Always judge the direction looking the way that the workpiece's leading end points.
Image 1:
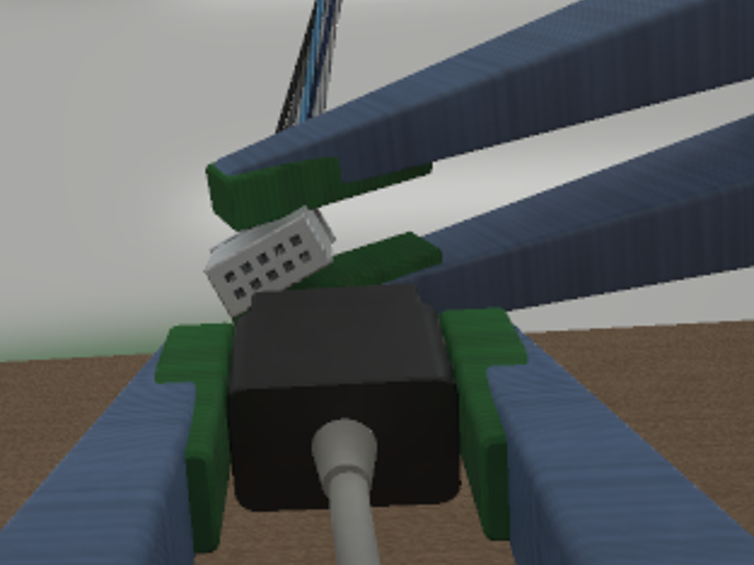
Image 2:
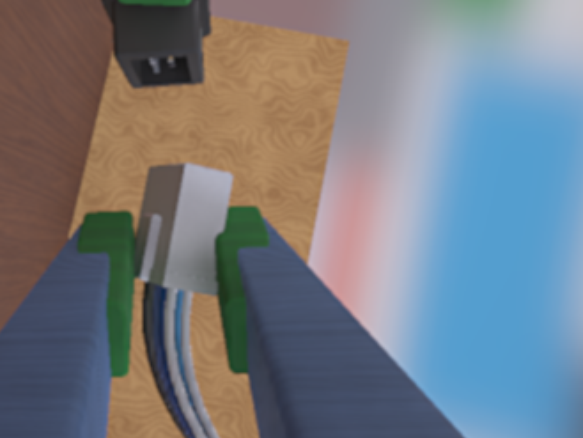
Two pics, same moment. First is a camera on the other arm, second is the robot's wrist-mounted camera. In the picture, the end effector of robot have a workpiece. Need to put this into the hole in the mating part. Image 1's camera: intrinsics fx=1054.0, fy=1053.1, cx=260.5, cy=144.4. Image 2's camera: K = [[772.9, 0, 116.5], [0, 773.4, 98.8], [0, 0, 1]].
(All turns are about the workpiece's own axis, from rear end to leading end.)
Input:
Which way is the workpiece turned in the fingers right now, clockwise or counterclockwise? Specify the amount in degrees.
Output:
21.8° clockwise
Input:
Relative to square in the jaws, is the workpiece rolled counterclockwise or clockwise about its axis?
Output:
clockwise
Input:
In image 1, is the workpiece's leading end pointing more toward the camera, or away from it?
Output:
toward
